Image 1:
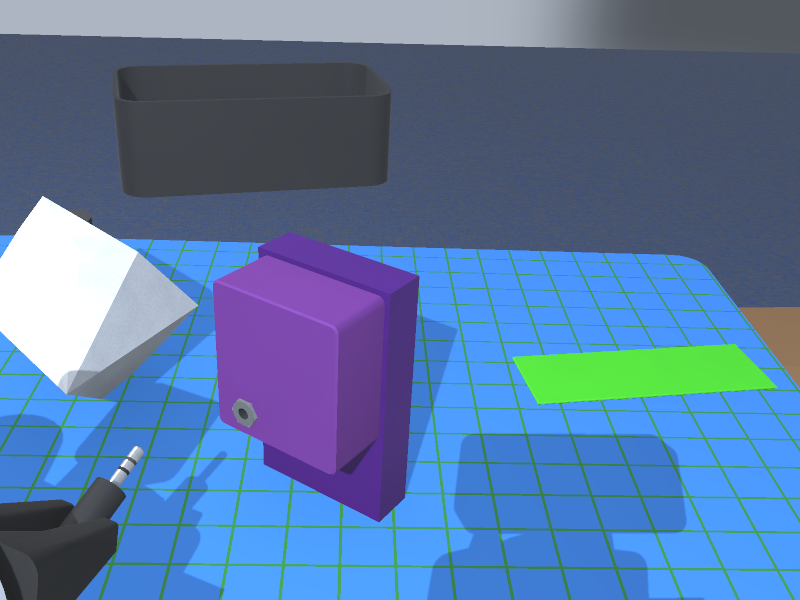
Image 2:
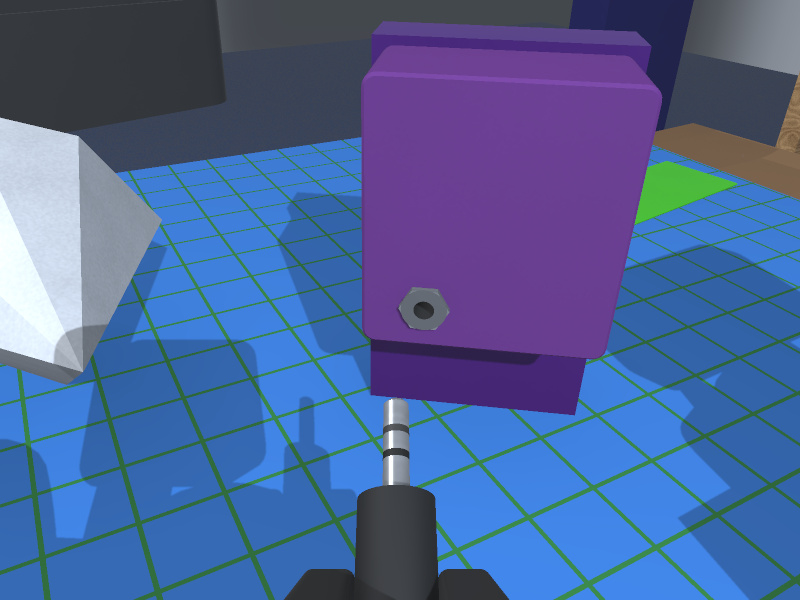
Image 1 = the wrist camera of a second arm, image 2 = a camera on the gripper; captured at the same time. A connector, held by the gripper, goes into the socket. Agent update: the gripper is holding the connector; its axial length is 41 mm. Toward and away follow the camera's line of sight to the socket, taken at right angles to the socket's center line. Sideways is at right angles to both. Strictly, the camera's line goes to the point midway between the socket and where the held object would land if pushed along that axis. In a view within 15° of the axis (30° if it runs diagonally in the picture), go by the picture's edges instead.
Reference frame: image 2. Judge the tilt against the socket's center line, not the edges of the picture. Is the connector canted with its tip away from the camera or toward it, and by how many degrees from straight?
Tip toward the camera, 21°

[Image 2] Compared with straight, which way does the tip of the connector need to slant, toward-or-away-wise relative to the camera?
Away from the camera

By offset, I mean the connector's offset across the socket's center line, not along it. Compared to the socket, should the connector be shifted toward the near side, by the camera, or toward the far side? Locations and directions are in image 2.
Toward the far side, 11.1 mm.

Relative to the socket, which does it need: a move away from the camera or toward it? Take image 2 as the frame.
away

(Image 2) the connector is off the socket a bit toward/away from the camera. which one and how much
toward, 11.1 mm

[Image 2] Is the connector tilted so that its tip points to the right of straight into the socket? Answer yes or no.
no

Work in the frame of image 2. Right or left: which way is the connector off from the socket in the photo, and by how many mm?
Left, 1.8 mm
